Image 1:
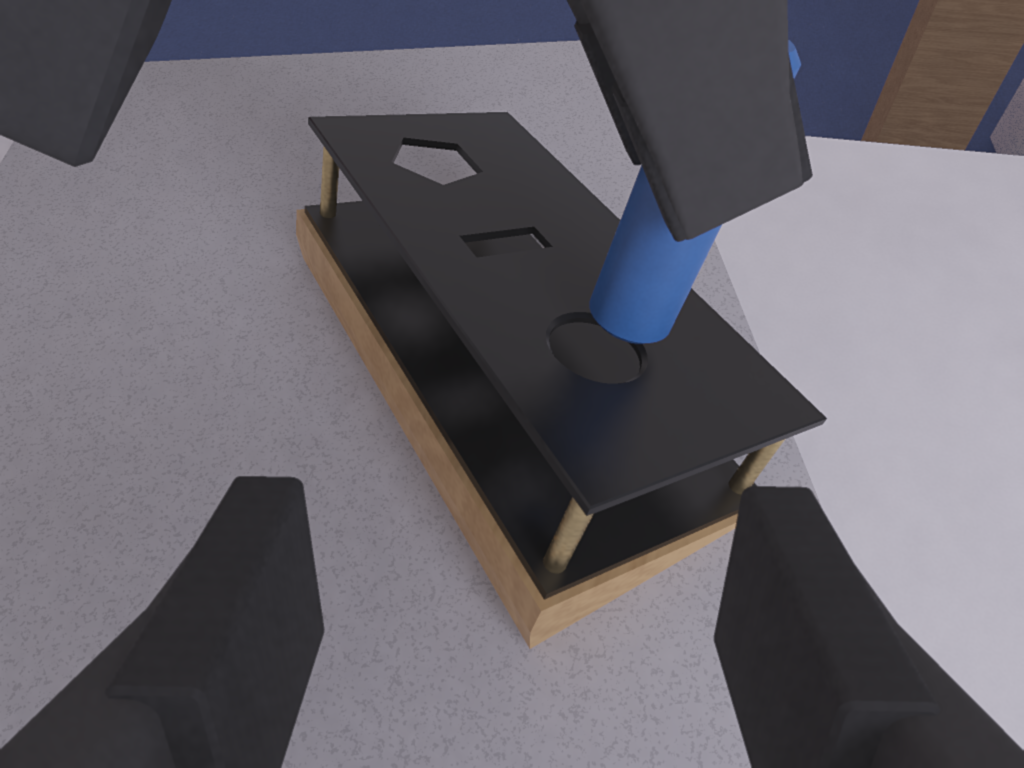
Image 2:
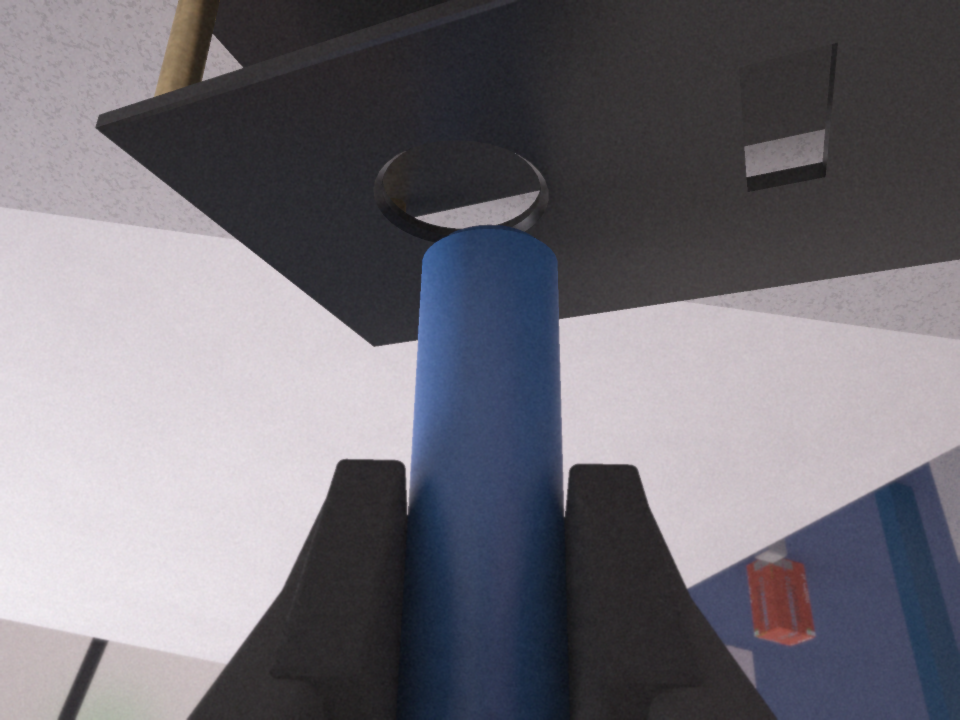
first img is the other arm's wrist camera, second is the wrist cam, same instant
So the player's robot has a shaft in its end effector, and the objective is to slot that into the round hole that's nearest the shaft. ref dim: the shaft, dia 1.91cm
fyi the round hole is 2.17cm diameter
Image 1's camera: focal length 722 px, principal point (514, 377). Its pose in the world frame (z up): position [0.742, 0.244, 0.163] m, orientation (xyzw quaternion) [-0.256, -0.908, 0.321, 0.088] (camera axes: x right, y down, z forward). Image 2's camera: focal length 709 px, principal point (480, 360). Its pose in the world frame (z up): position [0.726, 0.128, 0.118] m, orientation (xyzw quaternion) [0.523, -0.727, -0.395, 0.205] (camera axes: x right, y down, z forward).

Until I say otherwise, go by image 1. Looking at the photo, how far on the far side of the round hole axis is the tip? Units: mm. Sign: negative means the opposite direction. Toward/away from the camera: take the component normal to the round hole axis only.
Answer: 6.9

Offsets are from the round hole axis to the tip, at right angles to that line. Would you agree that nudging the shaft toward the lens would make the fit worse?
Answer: No

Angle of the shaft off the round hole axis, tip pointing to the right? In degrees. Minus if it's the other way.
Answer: 0
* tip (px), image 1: (627, 321)
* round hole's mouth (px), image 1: (597, 346)
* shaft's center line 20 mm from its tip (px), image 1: (659, 247)
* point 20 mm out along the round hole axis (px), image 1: (626, 273)
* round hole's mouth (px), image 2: (461, 199)
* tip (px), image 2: (490, 254)
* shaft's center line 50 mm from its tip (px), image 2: (484, 629)
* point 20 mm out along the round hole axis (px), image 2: (456, 332)
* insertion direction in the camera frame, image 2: [0.02, -0.92, 0.39]
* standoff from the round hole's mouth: 4.5 mm
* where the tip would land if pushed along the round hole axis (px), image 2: (490, 227)
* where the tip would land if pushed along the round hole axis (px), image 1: (620, 335)

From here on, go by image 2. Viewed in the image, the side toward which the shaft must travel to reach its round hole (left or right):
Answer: Left

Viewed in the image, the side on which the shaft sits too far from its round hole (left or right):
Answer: Right
